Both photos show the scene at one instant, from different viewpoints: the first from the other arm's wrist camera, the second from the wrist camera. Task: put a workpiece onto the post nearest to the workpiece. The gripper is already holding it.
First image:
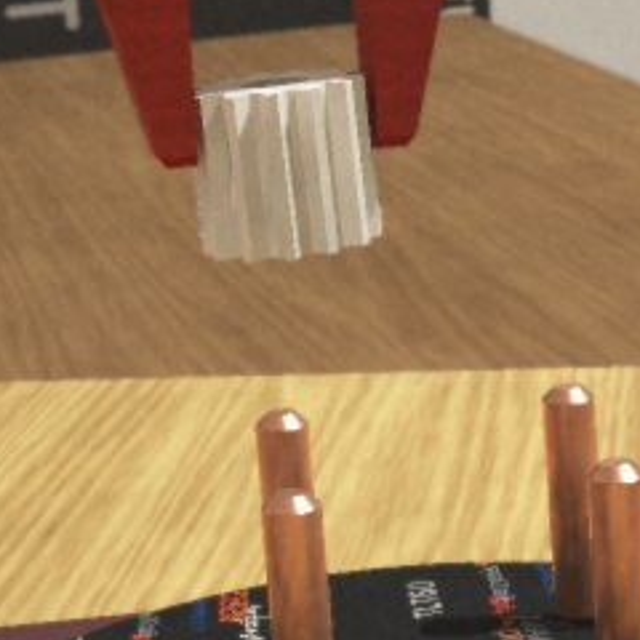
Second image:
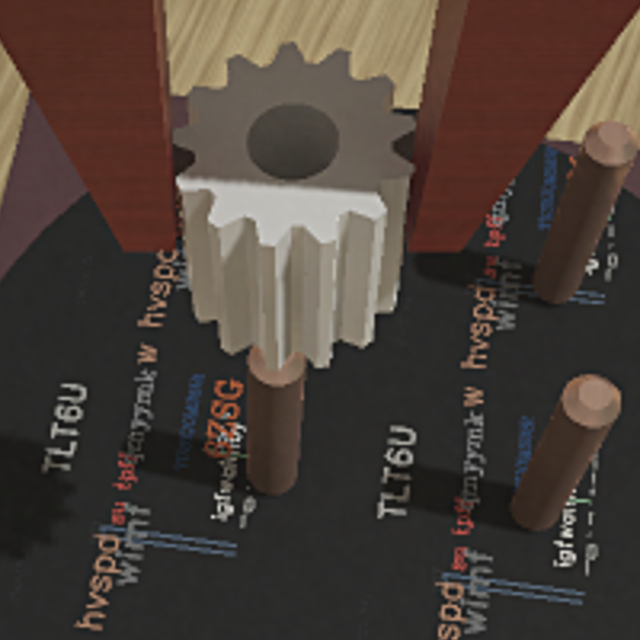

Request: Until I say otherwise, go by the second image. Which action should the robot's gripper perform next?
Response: Tilt the workpiece's rear end 2° right, pivoting on its leading end. Shift the workpiece 1.5 mm left and 14.6 mm away from the camera. Then slide it straight on.
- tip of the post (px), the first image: x=290, y=493
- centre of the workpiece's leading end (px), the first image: x=293, y=242
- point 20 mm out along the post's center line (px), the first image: x=278, y=351
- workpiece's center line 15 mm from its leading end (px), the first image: x=279, y=127
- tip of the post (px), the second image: x=277, y=353
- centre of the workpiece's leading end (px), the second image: x=293, y=278
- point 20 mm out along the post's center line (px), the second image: x=280, y=265
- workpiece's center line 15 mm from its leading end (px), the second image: x=293, y=184
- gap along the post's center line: 37.4 mm
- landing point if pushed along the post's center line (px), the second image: x=284, y=444
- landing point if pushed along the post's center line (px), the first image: x=316, y=521
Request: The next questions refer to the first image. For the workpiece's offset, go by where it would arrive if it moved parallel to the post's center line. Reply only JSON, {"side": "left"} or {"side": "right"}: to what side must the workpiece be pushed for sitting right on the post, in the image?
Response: {"side": "left"}
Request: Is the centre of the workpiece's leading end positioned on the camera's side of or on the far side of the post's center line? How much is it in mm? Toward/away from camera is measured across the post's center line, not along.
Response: 14.4 mm to the camera's side
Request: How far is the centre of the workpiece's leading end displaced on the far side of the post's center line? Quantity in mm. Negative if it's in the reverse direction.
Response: -14.4
